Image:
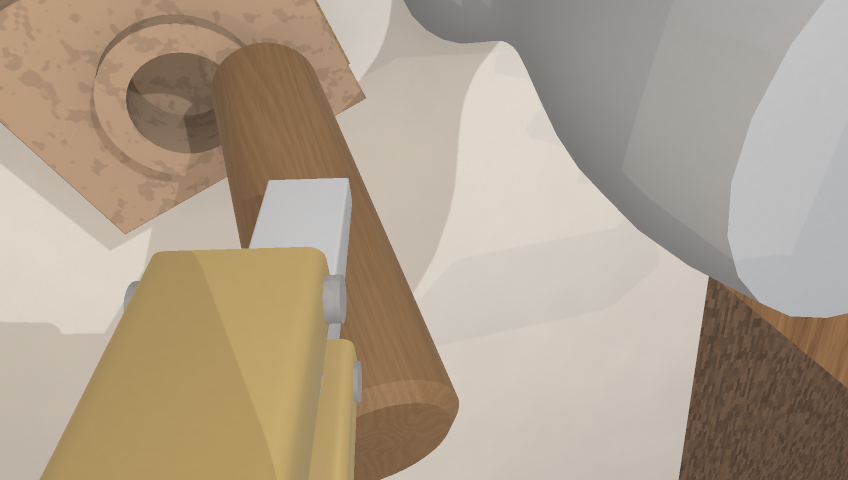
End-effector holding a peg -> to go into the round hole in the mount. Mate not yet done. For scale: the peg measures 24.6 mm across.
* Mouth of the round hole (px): (186, 105)
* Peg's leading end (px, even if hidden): (265, 88)
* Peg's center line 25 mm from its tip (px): (284, 149)
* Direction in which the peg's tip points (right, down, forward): [-0.34, -0.68, 0.65]
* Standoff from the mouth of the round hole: 1.3 mm
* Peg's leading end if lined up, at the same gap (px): (186, 108)
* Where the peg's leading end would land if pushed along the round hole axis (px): (264, 85)
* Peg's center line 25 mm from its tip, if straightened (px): (281, 138)

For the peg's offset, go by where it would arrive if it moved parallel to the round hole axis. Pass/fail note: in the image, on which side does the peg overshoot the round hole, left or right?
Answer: Right

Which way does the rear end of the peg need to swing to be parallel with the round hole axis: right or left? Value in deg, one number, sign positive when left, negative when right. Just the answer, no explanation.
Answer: 1

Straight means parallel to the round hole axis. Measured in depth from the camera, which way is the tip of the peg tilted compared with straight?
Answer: Toward the camera

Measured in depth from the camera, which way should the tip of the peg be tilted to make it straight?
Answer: Away from the camera

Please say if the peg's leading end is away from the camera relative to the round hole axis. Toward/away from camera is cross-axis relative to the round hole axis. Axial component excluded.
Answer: No

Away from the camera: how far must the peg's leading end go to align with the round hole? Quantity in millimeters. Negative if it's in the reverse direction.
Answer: 2.6
